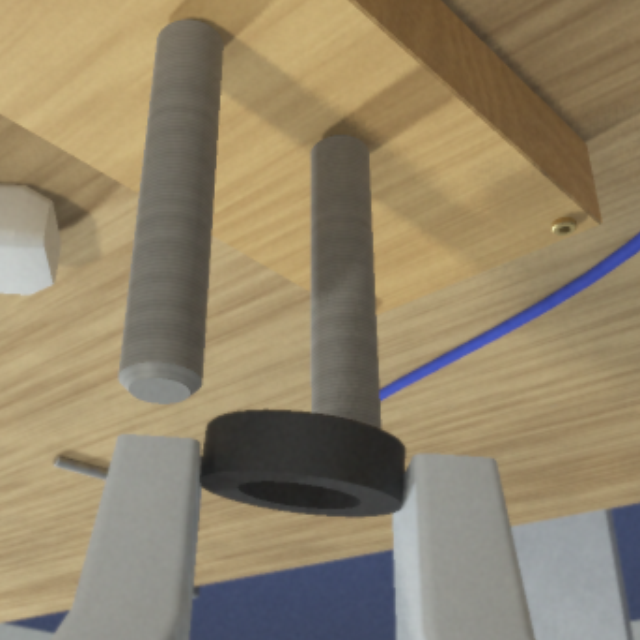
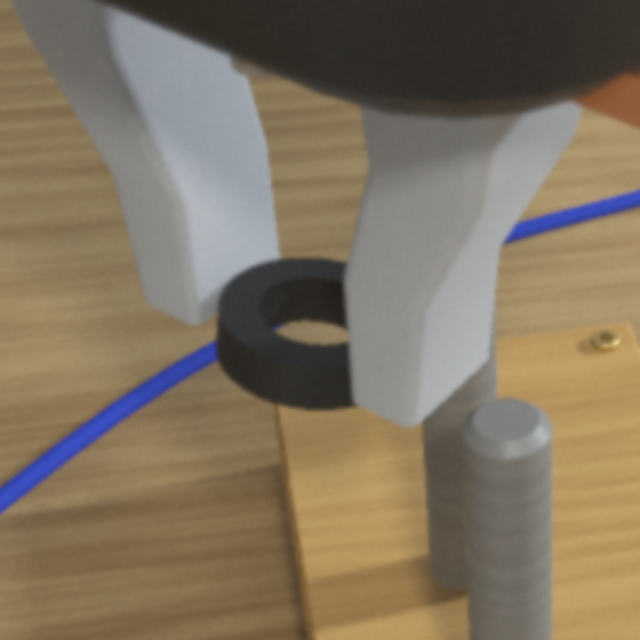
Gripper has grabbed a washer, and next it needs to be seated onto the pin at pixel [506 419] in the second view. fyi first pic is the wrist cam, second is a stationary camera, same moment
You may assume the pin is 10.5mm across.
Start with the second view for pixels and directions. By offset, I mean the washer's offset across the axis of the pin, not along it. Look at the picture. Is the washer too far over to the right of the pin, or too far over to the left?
left

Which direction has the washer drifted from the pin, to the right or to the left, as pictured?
It has drifted to the left.

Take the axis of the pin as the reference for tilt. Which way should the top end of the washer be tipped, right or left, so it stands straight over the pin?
It should be tipped left.

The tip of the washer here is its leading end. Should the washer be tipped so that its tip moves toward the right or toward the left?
Its tip should move toward the right.

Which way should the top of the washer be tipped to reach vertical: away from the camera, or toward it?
toward
